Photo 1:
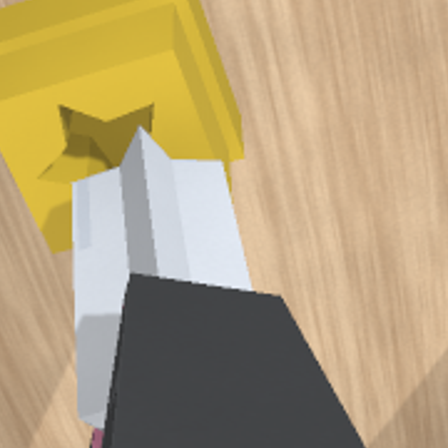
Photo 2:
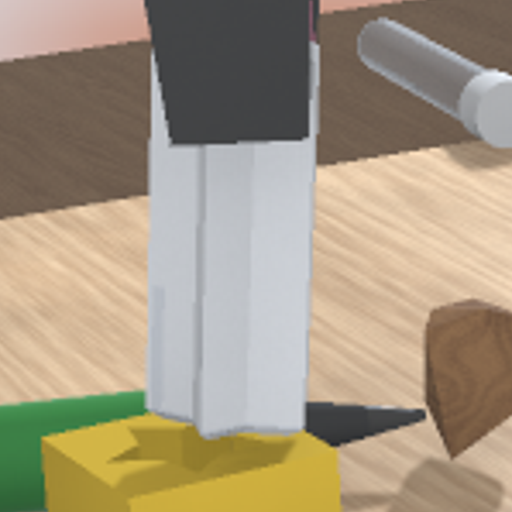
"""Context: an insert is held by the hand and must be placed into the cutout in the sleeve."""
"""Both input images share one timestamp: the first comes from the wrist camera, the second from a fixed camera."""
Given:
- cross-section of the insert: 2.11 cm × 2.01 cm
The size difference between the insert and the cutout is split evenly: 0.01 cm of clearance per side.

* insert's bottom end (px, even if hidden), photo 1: (149, 187)
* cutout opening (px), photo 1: (108, 158)
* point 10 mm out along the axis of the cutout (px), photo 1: (104, 200)
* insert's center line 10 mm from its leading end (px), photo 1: (154, 228)
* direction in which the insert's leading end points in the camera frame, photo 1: [-0.09, -0.53, 0.84]
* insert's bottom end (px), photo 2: (233, 421)
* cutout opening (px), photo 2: (186, 443)
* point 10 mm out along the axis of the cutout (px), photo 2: (181, 368)
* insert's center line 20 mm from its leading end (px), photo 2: (237, 266)
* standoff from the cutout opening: 3.2 mm
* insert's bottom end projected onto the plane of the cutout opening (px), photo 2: (235, 445)
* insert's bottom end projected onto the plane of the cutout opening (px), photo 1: (149, 174)

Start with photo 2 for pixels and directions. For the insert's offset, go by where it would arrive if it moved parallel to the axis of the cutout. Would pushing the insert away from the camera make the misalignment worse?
No

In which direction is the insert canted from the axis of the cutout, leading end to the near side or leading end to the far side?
near side

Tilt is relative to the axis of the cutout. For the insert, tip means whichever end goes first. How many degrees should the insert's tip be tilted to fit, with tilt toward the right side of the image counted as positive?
5°

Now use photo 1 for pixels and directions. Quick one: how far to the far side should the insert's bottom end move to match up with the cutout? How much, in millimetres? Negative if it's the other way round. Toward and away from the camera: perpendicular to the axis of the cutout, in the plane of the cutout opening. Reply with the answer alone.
-2.2

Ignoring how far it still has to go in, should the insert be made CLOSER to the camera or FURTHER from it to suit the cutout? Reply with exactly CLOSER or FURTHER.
CLOSER
